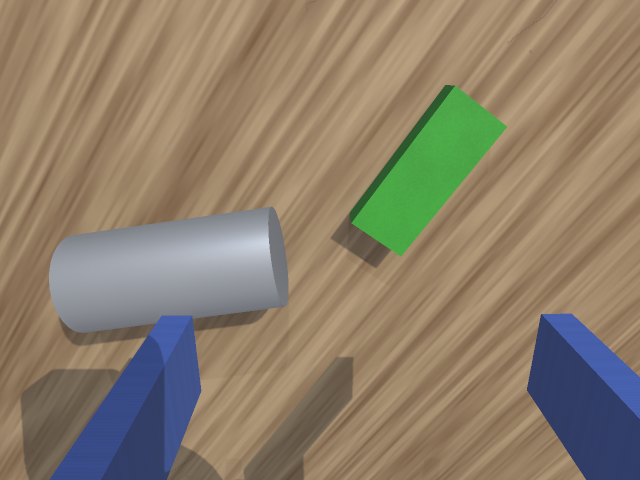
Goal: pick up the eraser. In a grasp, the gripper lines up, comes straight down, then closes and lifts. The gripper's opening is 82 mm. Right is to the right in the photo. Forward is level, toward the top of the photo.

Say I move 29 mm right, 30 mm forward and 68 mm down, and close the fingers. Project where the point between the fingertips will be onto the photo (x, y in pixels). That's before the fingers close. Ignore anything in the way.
(428, 174)

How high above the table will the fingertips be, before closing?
6 mm

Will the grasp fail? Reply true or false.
false
